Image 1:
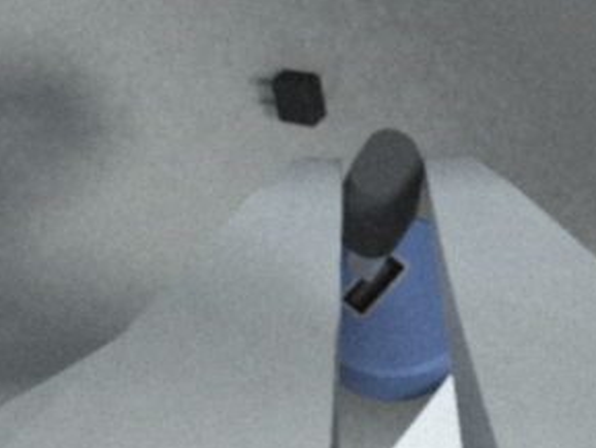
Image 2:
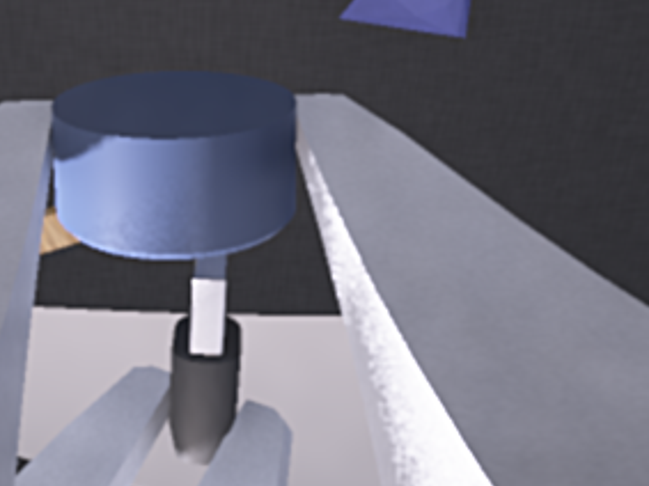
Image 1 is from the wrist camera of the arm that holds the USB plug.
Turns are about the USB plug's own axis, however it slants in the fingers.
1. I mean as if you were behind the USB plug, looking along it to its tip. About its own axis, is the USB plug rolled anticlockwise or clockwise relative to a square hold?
clockwise

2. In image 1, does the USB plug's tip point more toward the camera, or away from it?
away

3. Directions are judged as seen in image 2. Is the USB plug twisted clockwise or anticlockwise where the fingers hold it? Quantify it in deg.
anticlockwise, 31°
